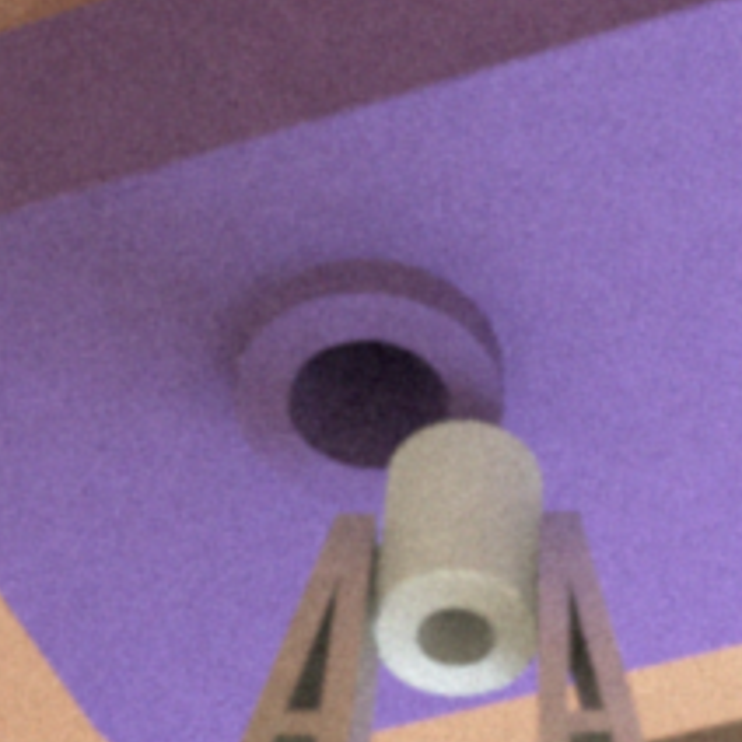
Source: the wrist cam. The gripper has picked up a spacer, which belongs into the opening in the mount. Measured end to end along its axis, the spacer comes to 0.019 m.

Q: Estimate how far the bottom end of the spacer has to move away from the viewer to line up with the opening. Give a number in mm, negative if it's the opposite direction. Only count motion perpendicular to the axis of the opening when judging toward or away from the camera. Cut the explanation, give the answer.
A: -2.9

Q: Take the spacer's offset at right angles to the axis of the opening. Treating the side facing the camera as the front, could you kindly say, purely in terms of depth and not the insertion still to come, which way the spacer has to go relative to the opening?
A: Toward the front

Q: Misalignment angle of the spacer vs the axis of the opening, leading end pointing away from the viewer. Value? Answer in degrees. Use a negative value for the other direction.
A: 1.2

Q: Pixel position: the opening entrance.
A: (369, 405)

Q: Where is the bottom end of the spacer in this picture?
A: (465, 483)

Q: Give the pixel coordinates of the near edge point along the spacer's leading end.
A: (469, 421)

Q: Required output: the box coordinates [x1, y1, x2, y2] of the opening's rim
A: [287, 339, 450, 468]

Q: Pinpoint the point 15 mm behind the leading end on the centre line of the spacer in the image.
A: (457, 604)

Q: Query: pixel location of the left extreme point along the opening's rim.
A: (287, 401)

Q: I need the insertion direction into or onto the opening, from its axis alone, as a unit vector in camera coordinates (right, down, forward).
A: [-0.03, -0.68, 0.73]

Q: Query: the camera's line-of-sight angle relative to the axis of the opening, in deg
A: 37.5 degrees

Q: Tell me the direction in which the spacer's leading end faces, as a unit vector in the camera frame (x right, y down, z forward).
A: [-0.01, -0.67, 0.75]

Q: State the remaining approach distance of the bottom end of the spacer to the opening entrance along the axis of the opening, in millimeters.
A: 6.1 mm

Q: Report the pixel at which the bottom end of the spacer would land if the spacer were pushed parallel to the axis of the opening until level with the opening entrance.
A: (466, 438)

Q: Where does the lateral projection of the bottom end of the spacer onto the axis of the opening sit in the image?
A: (365, 451)
